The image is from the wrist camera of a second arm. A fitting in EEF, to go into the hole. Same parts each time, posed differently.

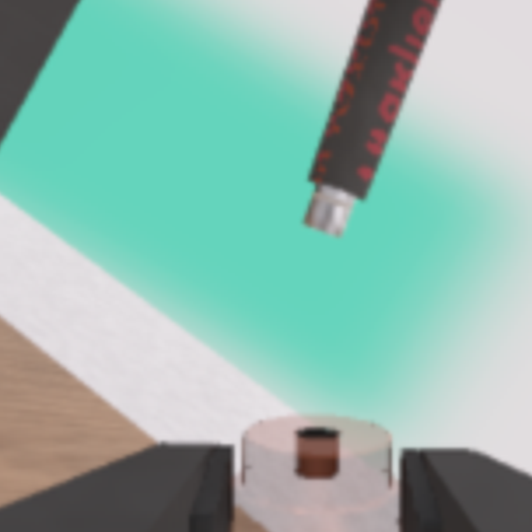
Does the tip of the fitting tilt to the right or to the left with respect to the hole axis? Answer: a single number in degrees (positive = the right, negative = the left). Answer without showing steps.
-19

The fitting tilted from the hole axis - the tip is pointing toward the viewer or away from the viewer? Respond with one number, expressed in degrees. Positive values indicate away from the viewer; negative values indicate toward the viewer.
-8

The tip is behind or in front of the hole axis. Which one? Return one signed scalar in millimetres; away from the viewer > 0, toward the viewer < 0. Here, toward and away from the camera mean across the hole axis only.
-0.2

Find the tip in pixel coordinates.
(321, 231)

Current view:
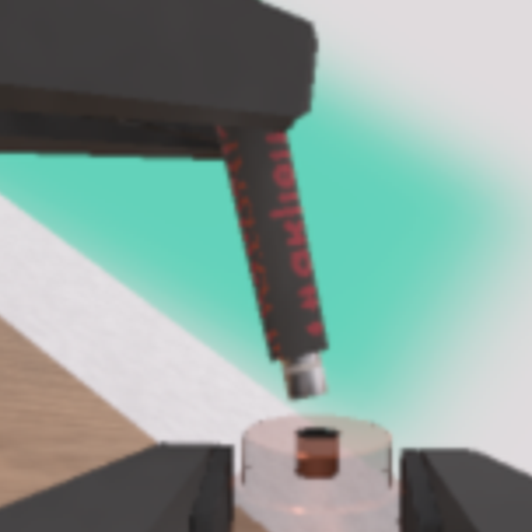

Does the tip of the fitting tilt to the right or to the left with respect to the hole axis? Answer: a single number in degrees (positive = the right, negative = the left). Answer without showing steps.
13

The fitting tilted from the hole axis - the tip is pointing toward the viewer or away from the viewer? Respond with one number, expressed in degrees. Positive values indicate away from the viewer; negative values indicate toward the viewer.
-10

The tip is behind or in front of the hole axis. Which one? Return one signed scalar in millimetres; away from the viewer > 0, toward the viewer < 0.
0.0

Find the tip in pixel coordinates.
(308, 396)

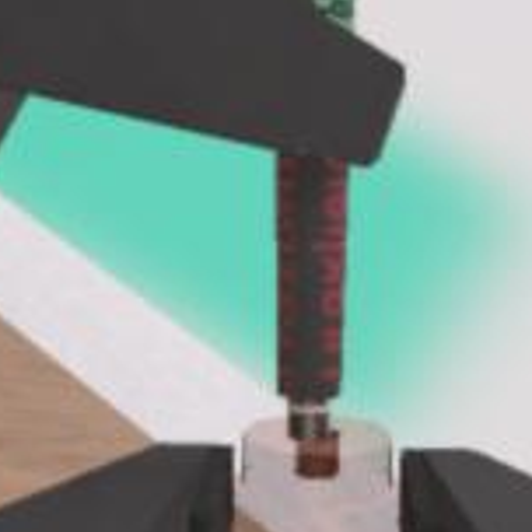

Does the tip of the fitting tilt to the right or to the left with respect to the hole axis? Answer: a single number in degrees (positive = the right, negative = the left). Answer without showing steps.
0

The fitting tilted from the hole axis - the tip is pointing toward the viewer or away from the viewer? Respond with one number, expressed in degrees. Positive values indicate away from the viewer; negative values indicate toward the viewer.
-3

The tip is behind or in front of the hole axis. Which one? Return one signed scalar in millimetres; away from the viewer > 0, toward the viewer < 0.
-9.0

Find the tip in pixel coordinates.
(308, 437)
